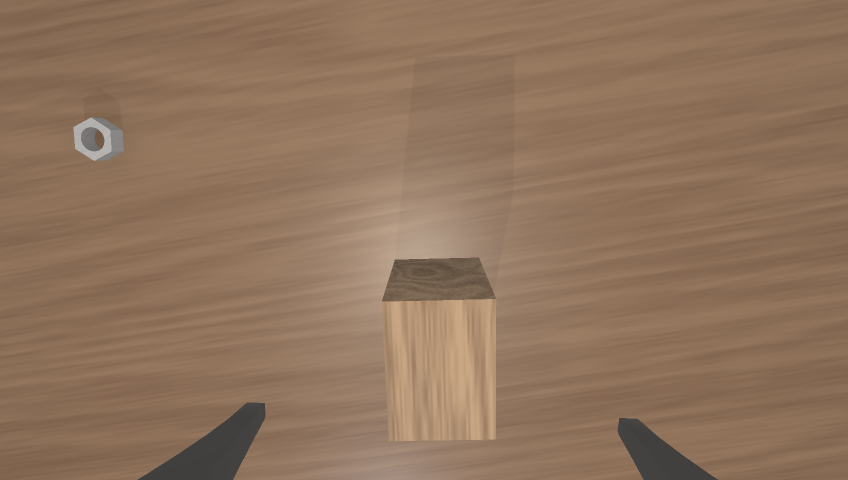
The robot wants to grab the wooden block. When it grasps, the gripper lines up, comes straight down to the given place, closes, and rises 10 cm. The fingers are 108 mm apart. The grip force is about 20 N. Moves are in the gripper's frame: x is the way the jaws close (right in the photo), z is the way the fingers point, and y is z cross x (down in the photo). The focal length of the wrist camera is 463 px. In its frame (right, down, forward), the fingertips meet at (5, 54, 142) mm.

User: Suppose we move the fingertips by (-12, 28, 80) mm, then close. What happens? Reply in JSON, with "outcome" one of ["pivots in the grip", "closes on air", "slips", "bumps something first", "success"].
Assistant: {"outcome": "success"}

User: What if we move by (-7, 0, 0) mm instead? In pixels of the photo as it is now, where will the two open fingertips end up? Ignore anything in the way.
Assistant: (241, 408) and (594, 423)

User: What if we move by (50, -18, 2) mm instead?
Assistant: (430, 358) and (791, 373)

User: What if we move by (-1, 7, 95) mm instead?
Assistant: (329, 317) and (540, 325)

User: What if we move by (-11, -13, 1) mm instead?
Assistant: (228, 366) and (584, 381)

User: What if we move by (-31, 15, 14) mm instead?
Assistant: (192, 421) and (506, 435)

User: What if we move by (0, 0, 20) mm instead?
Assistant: (285, 377) and (595, 390)
